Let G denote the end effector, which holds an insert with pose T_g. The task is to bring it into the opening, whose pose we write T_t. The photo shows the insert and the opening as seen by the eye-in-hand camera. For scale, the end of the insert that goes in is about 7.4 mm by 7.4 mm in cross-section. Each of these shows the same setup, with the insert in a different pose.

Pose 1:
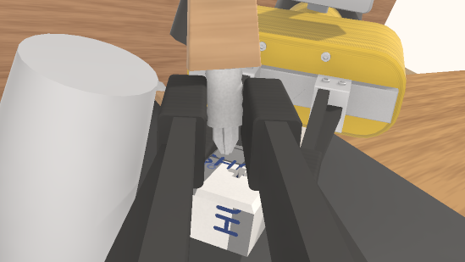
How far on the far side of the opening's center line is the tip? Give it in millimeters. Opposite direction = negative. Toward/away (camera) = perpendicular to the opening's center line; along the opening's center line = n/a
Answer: -14.5
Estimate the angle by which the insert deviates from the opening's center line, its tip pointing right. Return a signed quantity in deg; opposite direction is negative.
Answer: 8.8
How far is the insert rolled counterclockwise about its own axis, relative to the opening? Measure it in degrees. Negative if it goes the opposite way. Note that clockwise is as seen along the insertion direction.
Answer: 33.5
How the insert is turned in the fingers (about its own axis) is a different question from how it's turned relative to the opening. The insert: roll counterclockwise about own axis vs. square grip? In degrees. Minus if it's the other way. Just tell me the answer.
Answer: 10.4
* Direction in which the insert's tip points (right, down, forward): [0.03, 0.97, 0.26]

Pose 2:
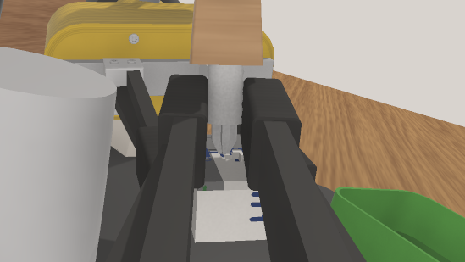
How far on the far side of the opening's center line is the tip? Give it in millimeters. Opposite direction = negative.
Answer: -1.6
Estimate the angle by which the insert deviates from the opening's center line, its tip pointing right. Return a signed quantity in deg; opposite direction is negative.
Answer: 2.1
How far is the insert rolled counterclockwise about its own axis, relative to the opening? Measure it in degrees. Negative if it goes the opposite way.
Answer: -2.4
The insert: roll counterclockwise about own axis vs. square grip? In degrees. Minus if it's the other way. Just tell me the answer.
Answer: 6.4
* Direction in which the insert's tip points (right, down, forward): [-0.02, 0.99, 0.12]

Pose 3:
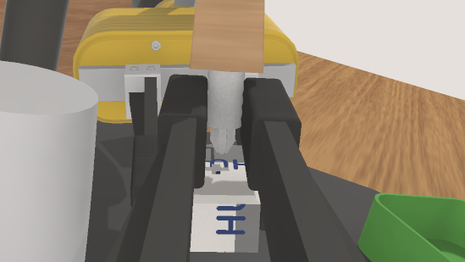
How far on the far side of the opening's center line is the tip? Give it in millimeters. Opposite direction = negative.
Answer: -1.4
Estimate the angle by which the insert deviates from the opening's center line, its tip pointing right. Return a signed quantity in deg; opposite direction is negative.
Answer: -1.5
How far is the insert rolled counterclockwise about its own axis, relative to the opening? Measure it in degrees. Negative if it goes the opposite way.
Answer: -4.3
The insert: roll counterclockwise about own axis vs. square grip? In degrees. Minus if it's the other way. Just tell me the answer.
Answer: -4.3
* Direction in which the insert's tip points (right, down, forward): [-0.05, 0.94, 0.33]

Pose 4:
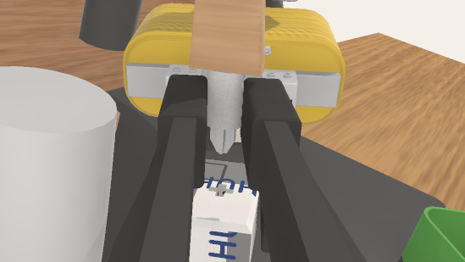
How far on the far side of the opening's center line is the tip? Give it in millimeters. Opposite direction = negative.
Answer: -3.5
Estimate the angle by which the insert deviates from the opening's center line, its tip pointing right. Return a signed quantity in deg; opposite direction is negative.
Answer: 0.0
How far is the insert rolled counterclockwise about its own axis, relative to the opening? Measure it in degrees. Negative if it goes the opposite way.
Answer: -7.3
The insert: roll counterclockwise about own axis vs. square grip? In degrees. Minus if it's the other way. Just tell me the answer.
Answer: -17.7
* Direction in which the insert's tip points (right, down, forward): [-0.04, 0.93, 0.36]

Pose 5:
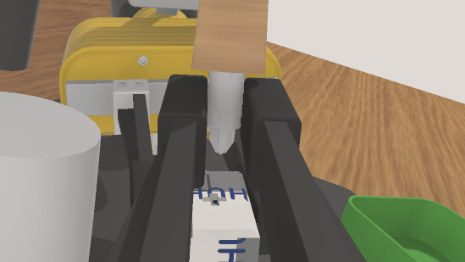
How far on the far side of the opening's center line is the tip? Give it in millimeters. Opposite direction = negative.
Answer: -3.8
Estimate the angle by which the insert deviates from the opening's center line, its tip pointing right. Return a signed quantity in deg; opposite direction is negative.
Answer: -1.5
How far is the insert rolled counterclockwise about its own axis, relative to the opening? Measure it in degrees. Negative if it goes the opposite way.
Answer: -3.7
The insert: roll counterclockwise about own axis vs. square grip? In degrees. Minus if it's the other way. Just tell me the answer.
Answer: 0.0
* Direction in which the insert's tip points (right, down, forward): [-0.07, 0.93, 0.35]

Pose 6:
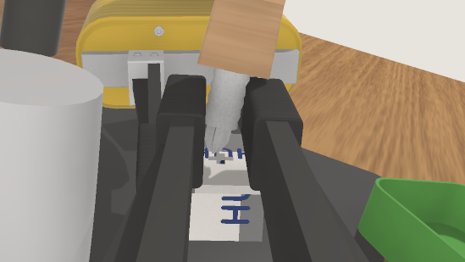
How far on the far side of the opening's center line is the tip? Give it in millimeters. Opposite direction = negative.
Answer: -3.6
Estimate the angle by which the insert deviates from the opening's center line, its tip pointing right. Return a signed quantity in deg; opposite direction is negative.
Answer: -11.2
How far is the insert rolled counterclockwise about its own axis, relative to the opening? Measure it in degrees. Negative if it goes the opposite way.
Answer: 0.0
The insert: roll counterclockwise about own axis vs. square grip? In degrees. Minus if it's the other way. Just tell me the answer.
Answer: 0.1
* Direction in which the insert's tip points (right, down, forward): [-0.22, 0.93, 0.31]

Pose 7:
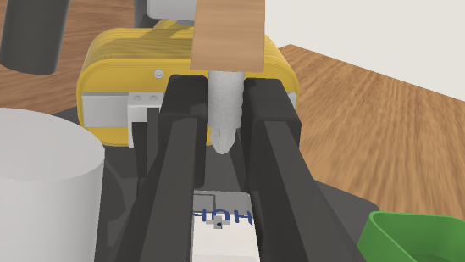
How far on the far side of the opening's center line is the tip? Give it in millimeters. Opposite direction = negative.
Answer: 0.0
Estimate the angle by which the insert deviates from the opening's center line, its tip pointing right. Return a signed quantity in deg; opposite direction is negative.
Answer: 0.0
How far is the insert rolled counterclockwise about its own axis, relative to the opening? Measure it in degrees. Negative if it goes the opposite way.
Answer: 0.0
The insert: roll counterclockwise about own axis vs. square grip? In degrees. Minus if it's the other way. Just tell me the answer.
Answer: 0.0
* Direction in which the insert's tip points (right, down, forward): [-0.05, 0.94, 0.33]

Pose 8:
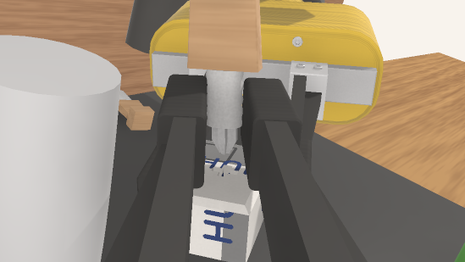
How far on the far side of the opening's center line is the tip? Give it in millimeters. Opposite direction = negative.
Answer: 4.9
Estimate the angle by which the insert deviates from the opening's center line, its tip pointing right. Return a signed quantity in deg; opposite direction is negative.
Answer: 3.2
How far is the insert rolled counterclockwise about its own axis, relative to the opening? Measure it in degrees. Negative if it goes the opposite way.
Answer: -0.1
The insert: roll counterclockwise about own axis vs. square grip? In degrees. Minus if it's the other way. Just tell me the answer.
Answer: -17.2
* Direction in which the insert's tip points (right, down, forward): [0.01, 0.95, 0.31]
